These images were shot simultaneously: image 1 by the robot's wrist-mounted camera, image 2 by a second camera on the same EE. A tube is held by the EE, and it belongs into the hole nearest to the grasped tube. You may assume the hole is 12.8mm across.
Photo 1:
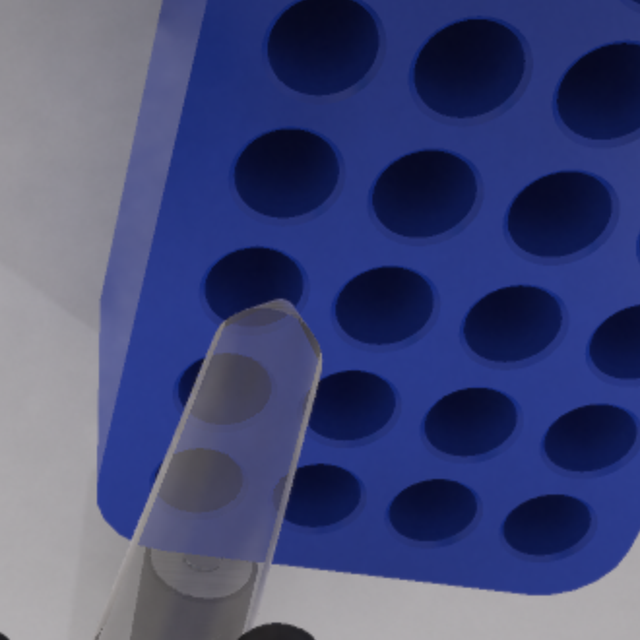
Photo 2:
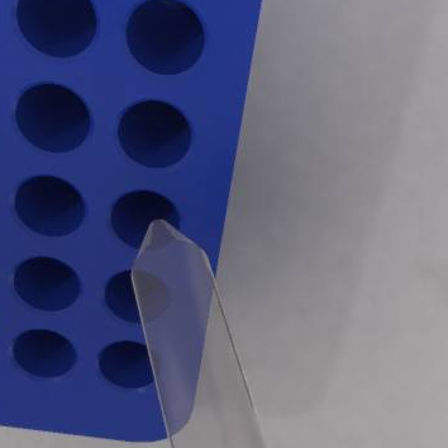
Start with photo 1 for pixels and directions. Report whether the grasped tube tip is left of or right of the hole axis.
left
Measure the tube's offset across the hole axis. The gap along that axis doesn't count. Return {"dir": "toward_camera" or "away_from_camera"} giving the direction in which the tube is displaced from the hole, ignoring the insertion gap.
{"dir": "toward_camera"}
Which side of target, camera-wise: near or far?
Near.
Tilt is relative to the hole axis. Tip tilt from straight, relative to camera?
11.2° away from the camera.
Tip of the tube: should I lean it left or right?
Left.
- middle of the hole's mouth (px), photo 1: (287, 177)
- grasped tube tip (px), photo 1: (281, 310)
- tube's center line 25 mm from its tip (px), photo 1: (239, 437)
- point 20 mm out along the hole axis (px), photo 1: (303, 273)
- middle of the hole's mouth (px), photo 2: (154, 137)
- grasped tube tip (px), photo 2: (158, 226)
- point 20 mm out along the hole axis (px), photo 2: (141, 194)
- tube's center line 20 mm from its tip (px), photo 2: (183, 318)
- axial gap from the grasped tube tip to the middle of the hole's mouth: 28.1 mm
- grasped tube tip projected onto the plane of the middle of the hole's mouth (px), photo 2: (173, 142)
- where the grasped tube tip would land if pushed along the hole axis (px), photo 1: (260, 170)
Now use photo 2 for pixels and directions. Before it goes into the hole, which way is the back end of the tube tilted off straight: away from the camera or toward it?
The back end is tilted 4.7° away from the camera.
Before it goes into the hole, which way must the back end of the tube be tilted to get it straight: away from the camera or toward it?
The back end must be tilted 4.7° toward the camera.
